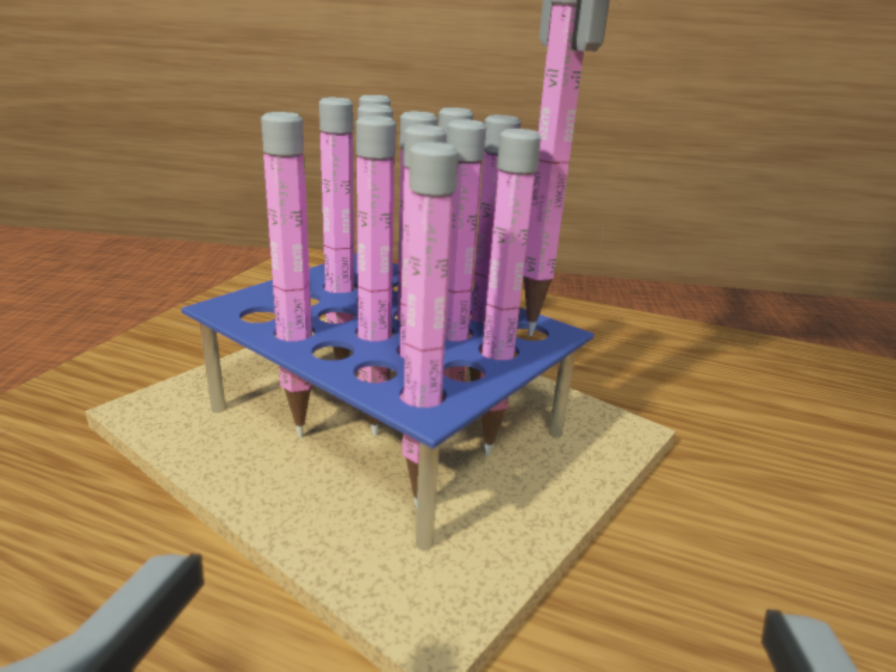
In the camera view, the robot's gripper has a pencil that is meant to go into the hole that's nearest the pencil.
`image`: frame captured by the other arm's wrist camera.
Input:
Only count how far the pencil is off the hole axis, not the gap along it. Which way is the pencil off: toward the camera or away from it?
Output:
Toward the camera, 2.6 mm.

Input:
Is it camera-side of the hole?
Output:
Yes.
